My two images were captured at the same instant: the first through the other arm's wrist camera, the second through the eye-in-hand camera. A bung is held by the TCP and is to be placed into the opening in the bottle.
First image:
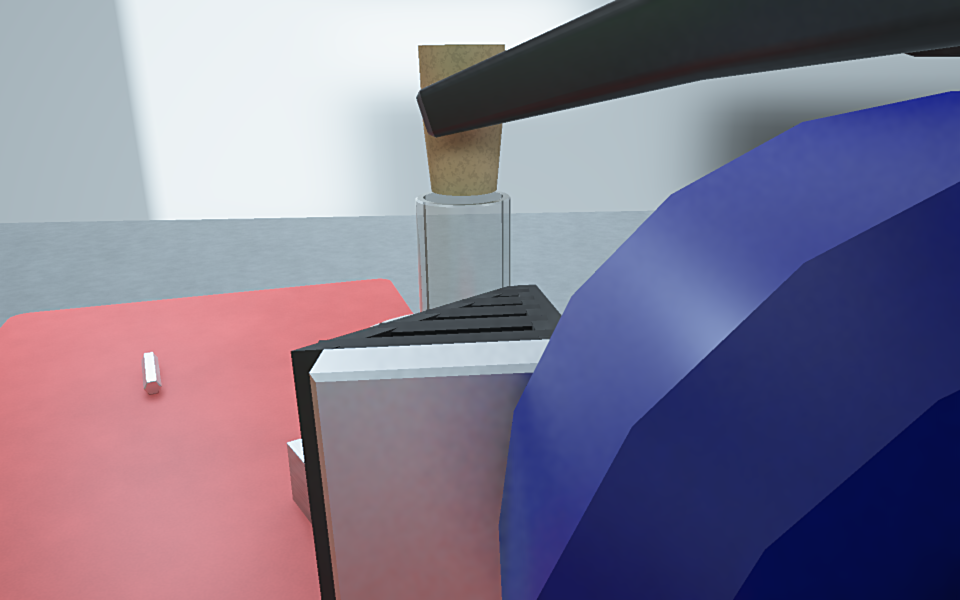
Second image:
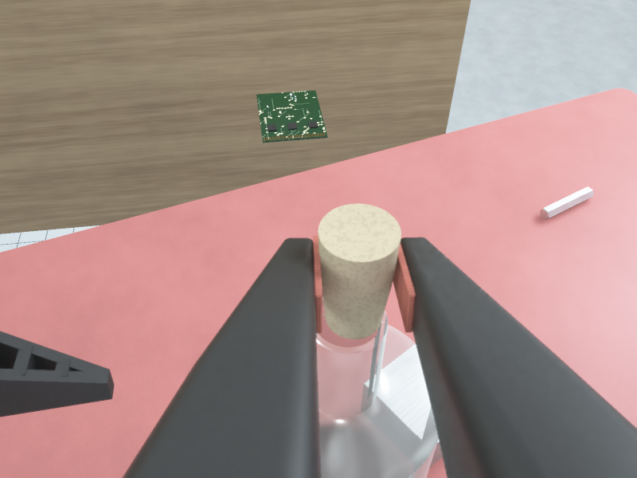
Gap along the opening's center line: 1.2 mm
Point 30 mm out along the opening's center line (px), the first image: (460, 54)
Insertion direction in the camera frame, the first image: [0.01, 0.95, 0.31]
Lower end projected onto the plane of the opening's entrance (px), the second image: (353, 318)
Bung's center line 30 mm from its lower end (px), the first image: (461, 48)
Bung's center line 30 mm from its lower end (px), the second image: (359, 234)
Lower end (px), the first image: (464, 189)
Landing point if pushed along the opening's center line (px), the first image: (464, 195)

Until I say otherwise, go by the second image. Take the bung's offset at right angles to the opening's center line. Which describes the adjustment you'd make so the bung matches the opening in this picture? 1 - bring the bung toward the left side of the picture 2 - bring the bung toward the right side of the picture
1
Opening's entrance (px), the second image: (347, 318)
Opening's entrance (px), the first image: (463, 196)
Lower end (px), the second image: (353, 316)
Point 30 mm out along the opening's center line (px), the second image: (352, 237)
